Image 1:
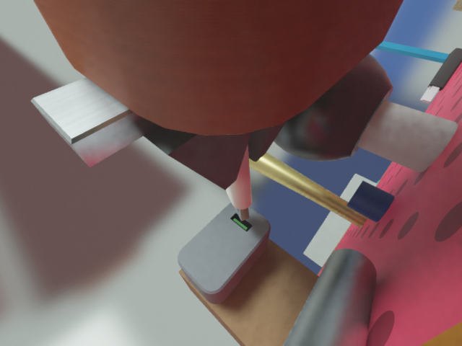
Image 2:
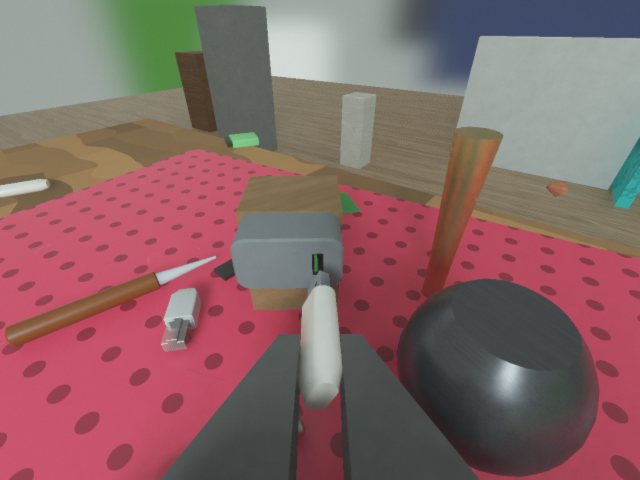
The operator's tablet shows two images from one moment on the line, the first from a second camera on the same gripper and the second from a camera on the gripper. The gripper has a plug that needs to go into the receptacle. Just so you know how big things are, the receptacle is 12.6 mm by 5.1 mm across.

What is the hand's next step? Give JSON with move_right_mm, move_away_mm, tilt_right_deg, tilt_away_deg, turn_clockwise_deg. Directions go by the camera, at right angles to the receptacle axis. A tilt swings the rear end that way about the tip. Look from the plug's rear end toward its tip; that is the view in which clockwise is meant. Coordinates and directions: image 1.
{"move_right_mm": 0.1, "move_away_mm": 0.0, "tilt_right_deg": 5, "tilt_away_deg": -4, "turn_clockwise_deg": -27}
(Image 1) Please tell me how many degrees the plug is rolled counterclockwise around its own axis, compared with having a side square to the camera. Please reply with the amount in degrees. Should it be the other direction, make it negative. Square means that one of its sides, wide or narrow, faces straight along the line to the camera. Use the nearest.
17
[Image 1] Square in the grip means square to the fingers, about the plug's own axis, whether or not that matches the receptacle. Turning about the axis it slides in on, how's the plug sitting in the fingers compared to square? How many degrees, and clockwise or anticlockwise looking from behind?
26 degrees clockwise
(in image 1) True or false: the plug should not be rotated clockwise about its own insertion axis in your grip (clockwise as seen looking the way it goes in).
True
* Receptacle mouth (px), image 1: (241,222)
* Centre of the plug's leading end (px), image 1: (240,211)
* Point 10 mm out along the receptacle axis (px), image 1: (241,212)
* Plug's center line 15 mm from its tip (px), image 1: (238,192)
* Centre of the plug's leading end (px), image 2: (318,282)
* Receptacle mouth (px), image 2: (317,264)
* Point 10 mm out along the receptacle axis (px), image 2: (318,279)
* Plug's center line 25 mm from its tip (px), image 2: (319,325)
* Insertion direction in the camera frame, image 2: [-0.02, -0.58, 0.82]
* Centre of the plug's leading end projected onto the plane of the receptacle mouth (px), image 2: (317,264)
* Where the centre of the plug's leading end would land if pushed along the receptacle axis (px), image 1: (240,222)
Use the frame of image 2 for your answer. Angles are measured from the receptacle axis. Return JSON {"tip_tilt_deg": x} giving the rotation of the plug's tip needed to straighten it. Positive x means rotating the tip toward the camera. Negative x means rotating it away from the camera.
{"tip_tilt_deg": 6}
